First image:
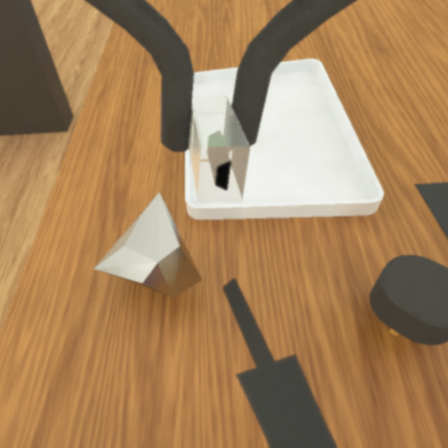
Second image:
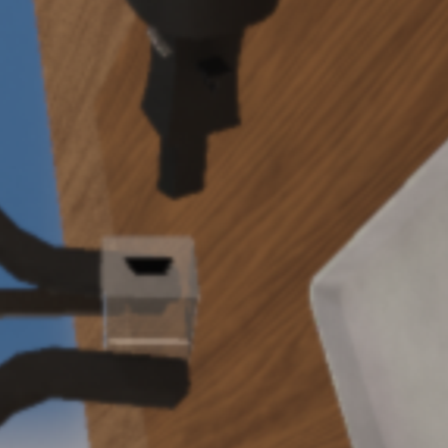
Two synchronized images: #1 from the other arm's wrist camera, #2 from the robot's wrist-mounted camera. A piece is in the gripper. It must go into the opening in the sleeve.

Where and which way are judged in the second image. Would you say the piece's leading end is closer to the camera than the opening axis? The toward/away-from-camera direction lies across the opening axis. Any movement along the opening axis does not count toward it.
Yes
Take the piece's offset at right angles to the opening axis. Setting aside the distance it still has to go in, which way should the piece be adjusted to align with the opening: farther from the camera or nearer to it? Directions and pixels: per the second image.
Farther
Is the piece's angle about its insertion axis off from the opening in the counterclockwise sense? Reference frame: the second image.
Yes.
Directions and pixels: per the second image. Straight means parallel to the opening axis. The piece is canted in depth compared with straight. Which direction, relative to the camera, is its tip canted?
Toward the camera
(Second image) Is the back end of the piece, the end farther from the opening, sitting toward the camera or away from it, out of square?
Away from it
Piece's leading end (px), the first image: (233, 292)
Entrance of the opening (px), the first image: (222, 176)
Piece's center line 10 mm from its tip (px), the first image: (268, 371)
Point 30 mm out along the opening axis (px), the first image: (269, 338)
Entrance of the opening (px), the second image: (149, 265)
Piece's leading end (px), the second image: (184, 189)
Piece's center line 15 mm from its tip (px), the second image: (191, 89)
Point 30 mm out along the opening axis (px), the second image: (155, 133)
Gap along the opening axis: 21.7 mm
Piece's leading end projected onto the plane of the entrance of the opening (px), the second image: (175, 280)
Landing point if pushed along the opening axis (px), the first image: (210, 191)
